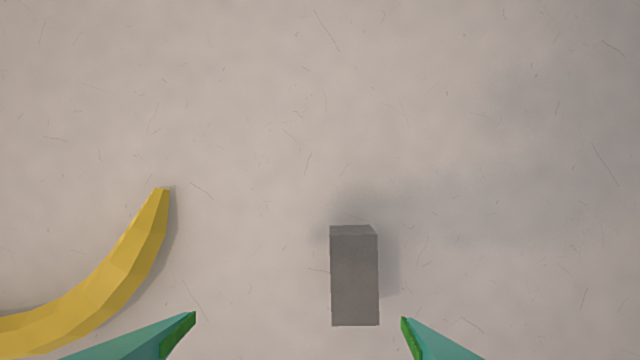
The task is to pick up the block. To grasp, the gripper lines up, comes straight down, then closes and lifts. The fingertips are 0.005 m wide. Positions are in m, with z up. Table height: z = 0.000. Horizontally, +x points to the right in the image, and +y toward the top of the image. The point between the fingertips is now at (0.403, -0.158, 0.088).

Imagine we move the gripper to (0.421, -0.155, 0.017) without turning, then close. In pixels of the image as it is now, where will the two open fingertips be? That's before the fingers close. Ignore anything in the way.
(275, 263) and (409, 266)

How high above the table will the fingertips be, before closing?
0.017 m

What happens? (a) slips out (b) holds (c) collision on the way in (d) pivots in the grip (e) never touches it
b
